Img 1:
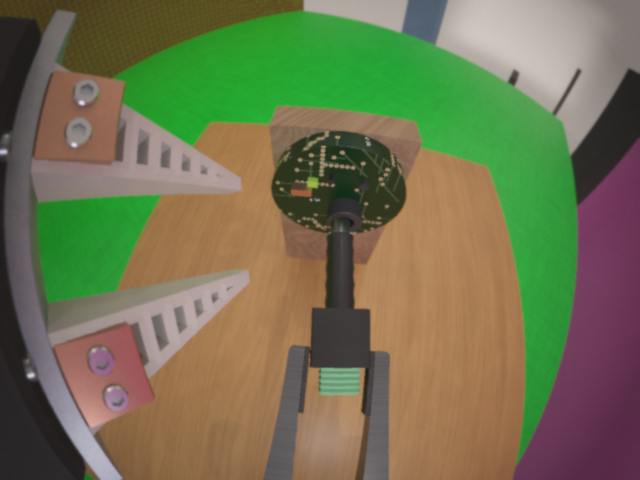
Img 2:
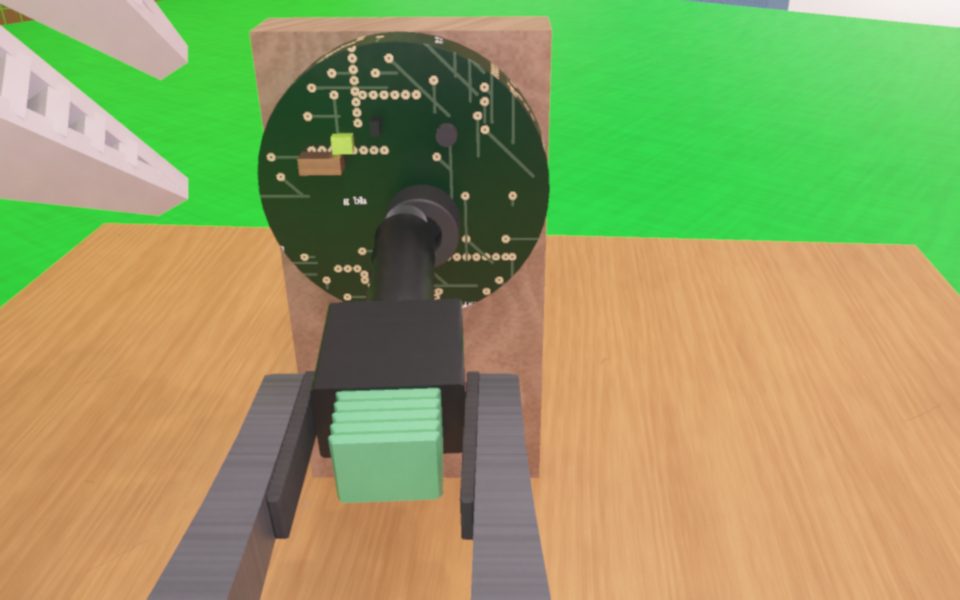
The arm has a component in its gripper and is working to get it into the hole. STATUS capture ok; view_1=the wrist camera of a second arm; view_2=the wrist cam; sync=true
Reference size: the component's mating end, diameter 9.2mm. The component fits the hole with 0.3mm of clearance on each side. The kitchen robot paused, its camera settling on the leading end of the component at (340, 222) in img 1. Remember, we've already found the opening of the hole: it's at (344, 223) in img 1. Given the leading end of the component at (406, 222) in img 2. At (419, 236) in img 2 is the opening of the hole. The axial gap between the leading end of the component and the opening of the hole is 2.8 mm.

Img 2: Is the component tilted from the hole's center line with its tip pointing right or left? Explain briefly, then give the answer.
Tip at (406, 222)
50 mm back along its center line: (395, 360)
If it were straight, that would be at (376, 341)
The difference has a component of 23.6 px right
At about 5.97 px/mm, that's 23.6 / 5.97 = 4.0 mm
Its back end leans asin(4.0 / 50) = 5° that way, so its tip points left
Final answer: left
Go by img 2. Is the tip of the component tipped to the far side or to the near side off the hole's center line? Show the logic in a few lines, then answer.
If it were straight, the component would be seen about 24° from end-on
It's seen about 28° from end-on
Its back end leans 28 - 24 = 4° to the far side, so its tip points to the near side
Final answer: near side
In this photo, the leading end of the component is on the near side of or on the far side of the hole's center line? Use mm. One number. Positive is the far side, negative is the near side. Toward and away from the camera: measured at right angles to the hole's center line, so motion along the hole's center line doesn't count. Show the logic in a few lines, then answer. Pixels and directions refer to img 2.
Img 2: tip at (406, 222), hole at (419, 236)
Img 1: tip at (340, 222), hole at (344, 223)
Let g be the gap along the axis, d the offset away from img 2's camera, and s the offset to the right in img 2
s ≈ -3.6 mm
In img 2 it looks -2.3 mm out along the axis: 0.42 g + 0.91 d + 0.02 s = -2.3
In img 1 it looks -0.3 mm out along the axis: 0.83 g + 0.52 d + 0.2 s = -0.3
Solving: g = 2.9 mm, d = -3.8 mm
Final answer: -3.8
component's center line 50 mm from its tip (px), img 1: (339, 329)
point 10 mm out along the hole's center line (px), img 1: (343, 240)
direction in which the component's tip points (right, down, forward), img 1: [0.03, -0.90, 0.43]
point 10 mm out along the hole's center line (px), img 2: (415, 255)
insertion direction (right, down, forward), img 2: [0.01, -0.48, 0.88]
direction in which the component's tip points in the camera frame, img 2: [-0.05, -0.55, 0.83]
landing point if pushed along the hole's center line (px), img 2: (407, 217)
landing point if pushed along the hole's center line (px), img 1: (340, 217)
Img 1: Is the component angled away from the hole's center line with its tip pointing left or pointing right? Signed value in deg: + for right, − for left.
-3
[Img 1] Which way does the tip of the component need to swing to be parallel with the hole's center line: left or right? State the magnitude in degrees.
right, 3 degrees
